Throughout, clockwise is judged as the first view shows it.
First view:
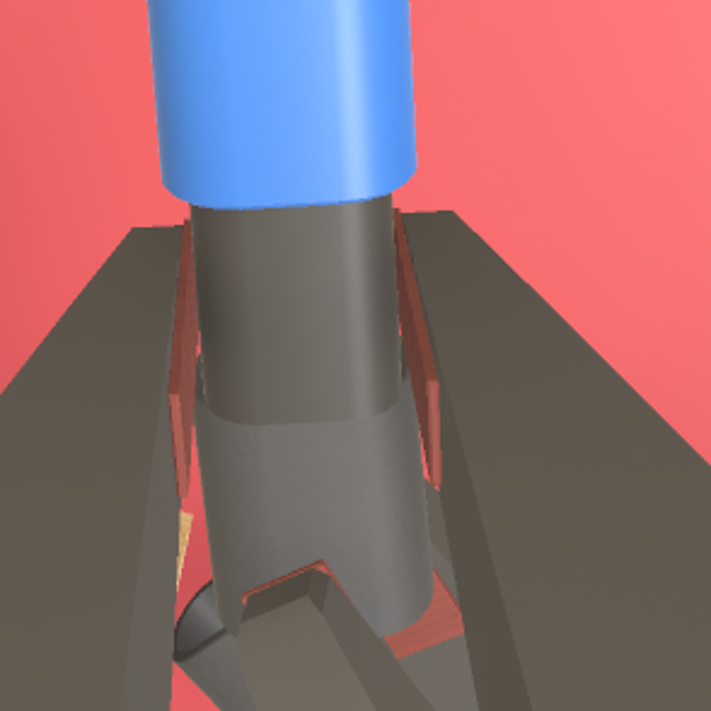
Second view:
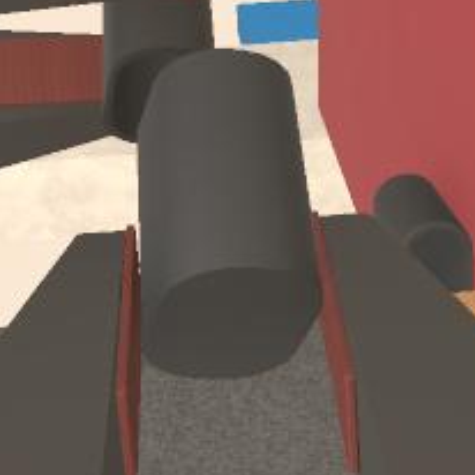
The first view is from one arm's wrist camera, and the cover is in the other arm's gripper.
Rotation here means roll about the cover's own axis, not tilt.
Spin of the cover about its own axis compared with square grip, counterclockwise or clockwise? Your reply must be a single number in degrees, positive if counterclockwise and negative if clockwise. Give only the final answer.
16
